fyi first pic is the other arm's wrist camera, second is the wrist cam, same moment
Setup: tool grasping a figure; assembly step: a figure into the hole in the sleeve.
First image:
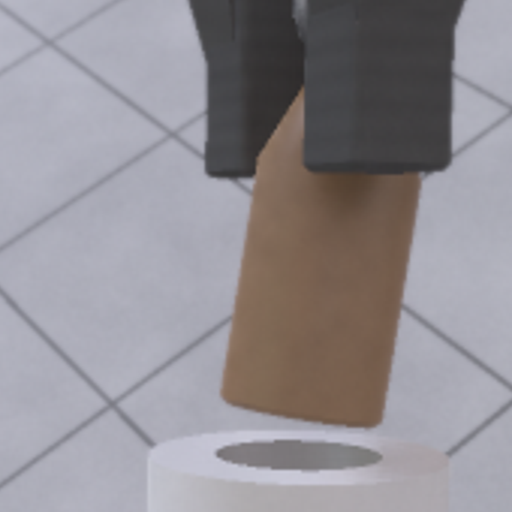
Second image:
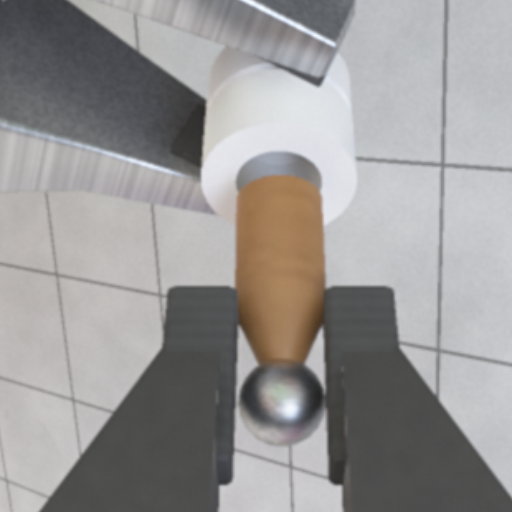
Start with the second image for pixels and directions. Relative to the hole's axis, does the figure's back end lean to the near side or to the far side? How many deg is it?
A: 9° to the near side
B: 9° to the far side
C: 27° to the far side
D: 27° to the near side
B
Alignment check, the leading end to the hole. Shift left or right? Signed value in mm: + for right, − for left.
0
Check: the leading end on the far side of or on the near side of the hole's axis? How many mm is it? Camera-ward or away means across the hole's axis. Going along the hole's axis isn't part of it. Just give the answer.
0 mm
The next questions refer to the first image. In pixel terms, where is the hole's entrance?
(298, 454)
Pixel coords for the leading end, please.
(299, 414)
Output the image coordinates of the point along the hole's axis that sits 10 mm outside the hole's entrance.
(300, 327)
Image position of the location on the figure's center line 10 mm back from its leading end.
(320, 287)
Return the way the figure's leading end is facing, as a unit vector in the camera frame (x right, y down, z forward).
[-0.16, 0.99, 0.02]
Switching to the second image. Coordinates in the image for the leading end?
(279, 198)
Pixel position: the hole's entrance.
(279, 183)
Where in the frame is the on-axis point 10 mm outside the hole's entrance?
(278, 232)
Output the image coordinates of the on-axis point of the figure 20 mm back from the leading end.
(280, 318)
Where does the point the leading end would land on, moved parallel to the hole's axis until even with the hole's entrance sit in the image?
(279, 183)
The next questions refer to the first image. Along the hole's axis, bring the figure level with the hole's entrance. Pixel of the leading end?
(299, 454)
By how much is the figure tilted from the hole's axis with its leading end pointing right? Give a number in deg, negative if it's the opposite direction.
-8
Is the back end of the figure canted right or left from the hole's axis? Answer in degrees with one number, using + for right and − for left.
8
